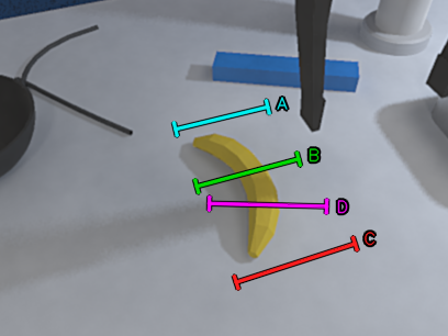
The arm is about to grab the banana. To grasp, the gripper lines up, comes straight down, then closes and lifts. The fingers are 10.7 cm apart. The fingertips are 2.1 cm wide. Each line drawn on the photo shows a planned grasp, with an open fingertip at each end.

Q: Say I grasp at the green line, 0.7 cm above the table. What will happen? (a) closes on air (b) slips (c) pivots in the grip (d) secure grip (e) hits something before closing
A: d
